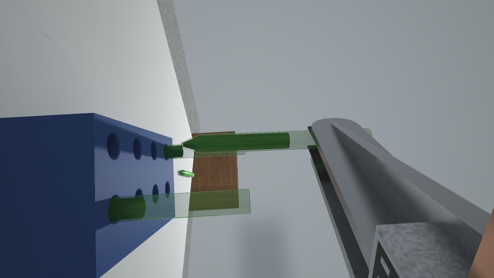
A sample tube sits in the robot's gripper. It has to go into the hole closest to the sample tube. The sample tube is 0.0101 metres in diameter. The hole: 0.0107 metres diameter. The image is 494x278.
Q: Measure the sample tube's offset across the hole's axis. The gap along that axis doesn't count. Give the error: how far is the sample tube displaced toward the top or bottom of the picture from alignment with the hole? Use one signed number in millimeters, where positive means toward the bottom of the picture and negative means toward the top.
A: -1 mm
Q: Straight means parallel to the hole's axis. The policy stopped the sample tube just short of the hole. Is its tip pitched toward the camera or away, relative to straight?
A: Its tip is pitched toward the camera.
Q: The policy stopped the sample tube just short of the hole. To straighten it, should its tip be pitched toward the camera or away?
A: Its tip should be pitched away from the camera.
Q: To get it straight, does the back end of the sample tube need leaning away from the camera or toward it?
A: Toward the camera
